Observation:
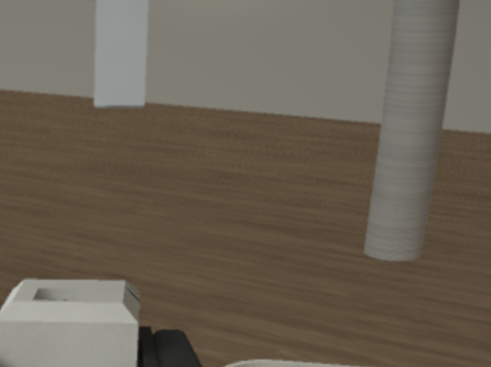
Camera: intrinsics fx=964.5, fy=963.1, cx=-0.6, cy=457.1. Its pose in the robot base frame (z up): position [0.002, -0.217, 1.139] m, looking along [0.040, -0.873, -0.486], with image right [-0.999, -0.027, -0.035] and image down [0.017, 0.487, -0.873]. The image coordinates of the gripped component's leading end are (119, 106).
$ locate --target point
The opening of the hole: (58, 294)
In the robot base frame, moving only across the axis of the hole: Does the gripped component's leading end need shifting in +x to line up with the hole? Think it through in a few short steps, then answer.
Move right ≈ -8.4 mm, along [-1.00, 0.06, -0.01]
Move away from the camera ≈ 12.9 mm, along [-0.05, -0.99, -0.12]
x: -8.4 × -1.0 + 12.9 × -0.05 = 7.8 mm
So: Yes
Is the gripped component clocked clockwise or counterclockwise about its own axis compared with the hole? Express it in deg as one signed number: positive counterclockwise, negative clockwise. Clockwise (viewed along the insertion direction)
2
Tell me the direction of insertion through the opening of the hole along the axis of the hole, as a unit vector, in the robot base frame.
[0.01, 0.12, -0.99]
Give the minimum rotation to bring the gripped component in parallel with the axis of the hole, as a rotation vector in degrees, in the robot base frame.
[0, 0, 0]
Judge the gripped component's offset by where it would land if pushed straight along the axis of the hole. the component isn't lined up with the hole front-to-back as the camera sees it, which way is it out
forward, toward the camera
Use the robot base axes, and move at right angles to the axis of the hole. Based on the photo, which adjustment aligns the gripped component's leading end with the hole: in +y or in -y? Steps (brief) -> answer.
Move right ≈ -8.4 mm, along [-1.00, 0.06, -0.01]
Move away from the camera ≈ 12.9 mm, along [-0.05, -0.99, -0.12]
y: -8.4 × 0.06 + 12.9 × -0.99 = -13.3 mm
So: -y
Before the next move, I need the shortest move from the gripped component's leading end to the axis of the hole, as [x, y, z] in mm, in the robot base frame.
[7.7, -13.3, -1.6]
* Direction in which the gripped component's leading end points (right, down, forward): [0.02, 0.93, 0.37]
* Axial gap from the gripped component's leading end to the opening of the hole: 28.3 mm
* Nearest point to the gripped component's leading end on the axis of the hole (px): (59, 104)
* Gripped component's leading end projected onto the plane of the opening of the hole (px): (113, 313)
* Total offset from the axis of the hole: 15.4 mm
